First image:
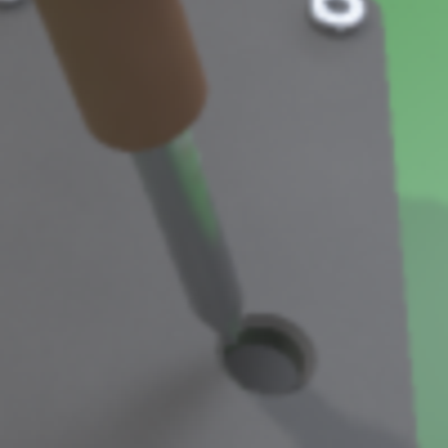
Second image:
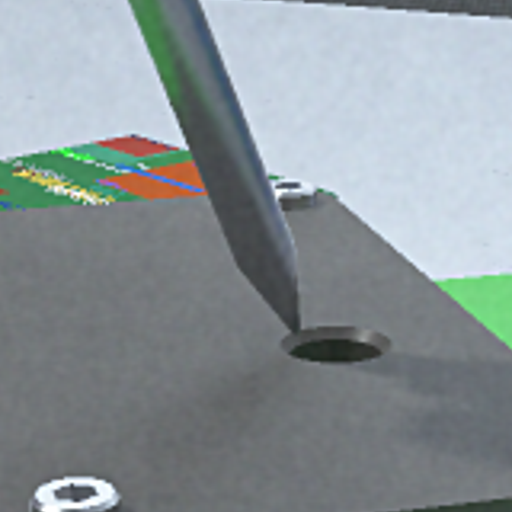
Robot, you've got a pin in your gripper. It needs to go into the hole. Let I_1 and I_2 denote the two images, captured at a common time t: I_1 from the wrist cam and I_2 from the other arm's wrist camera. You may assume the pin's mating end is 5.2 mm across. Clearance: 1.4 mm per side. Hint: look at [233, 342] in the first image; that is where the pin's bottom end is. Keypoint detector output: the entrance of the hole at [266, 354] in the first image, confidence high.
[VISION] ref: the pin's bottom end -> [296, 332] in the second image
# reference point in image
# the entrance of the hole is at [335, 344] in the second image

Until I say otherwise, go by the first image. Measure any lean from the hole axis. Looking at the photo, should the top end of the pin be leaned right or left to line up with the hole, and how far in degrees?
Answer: Right, 19°

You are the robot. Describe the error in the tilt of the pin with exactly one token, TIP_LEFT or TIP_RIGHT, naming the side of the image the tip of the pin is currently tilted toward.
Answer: TIP_RIGHT

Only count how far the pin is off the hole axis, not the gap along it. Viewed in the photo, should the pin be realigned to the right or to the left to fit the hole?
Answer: Right

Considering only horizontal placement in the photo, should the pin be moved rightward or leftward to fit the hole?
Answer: It should be moved rightward.

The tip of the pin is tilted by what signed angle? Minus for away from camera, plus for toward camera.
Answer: -9°

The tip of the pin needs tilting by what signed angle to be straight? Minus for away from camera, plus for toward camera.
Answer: +9°

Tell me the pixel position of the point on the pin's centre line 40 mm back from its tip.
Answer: [133, 70]

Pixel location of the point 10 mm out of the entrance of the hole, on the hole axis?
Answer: [287, 290]

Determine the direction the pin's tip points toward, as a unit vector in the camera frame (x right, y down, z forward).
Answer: [0.31, 0.45, 0.84]

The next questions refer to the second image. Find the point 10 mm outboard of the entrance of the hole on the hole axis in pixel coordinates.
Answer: [335, 231]

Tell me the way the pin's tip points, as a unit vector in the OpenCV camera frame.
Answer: [0.32, 0.82, 0.48]

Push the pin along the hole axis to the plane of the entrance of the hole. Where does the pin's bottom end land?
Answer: [296, 347]

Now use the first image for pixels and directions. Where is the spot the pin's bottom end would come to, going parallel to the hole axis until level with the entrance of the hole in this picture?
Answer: [230, 350]
